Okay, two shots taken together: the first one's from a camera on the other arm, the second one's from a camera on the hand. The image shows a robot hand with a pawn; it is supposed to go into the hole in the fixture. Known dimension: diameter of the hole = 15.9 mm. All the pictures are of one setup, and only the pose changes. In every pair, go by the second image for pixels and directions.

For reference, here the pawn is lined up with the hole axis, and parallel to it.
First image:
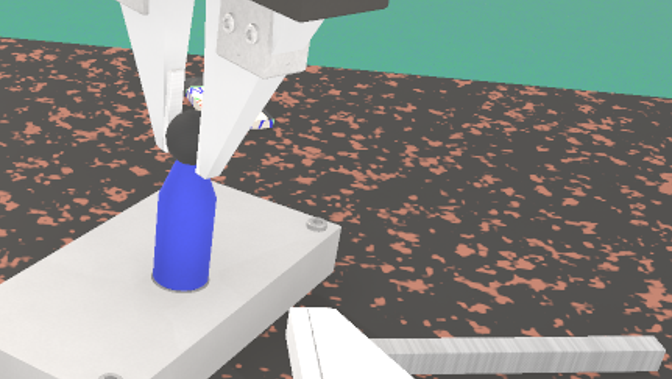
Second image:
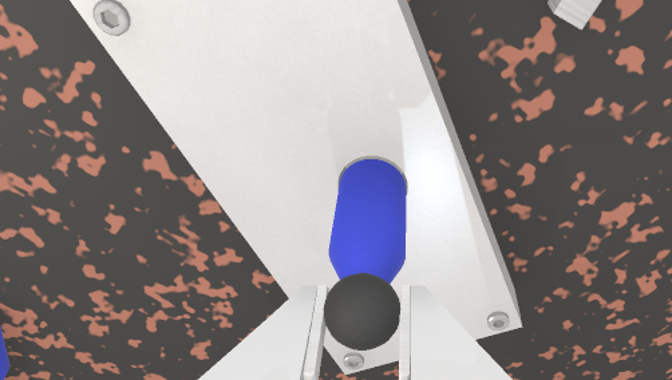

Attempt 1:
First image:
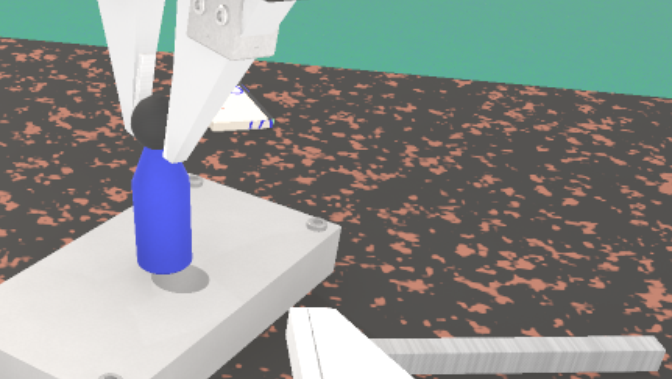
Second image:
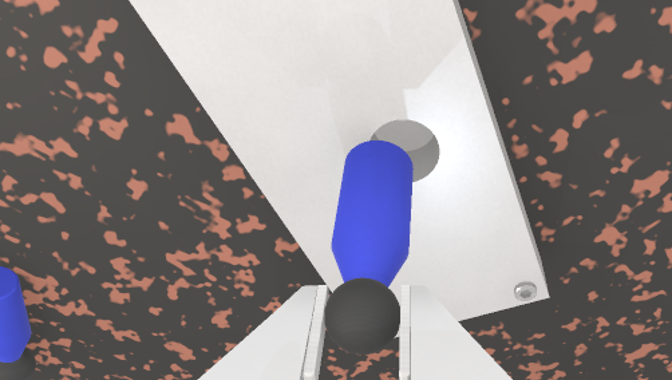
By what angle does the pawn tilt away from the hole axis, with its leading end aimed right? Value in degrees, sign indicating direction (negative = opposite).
1

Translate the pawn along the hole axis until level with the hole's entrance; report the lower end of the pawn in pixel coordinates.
[379, 159]

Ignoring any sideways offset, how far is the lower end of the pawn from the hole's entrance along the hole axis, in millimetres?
3.2 mm
